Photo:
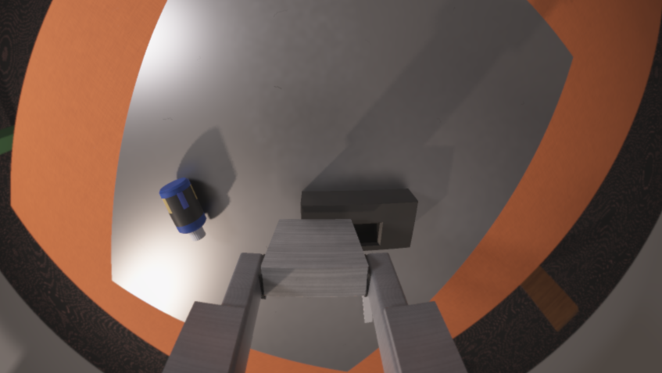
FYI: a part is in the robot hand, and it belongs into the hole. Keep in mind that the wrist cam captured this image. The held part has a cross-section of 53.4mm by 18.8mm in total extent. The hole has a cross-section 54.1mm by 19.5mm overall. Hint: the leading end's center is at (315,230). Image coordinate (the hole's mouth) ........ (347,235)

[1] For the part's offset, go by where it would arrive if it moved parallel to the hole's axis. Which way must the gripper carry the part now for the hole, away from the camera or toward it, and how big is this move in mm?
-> Away from the camera, 15.2 mm.

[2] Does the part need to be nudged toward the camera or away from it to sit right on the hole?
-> Away from it

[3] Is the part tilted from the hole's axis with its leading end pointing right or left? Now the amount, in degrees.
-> 1 deg left

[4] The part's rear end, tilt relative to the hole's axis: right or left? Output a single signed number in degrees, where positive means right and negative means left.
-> +1

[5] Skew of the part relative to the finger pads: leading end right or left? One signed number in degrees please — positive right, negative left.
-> 0

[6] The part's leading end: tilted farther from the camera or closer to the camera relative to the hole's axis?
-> farther

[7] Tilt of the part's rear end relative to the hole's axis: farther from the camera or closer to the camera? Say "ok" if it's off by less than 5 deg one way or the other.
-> closer

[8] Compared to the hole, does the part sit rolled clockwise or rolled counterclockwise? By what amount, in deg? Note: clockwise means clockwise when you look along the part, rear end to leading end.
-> 1 deg clockwise

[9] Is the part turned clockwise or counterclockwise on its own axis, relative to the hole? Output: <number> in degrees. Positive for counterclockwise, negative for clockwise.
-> -1

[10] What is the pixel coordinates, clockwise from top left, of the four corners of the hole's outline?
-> (313,226), (380,224), (378,243), (314,245)

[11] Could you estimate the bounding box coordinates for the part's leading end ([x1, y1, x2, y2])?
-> [280, 219, 350, 240]

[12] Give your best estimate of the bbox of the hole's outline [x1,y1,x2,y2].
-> [313, 224, 380, 245]

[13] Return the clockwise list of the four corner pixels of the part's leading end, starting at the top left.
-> (280,219), (350,219), (349,240), (280,240)

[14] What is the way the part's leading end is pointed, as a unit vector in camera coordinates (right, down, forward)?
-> [0.00, -0.11, 0.99]

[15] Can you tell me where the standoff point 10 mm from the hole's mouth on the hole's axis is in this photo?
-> (348,242)

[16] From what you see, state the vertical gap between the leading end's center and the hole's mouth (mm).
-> 10.5

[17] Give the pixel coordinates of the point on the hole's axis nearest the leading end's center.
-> (348,243)

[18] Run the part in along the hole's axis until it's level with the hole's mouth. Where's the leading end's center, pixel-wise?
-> (315,223)
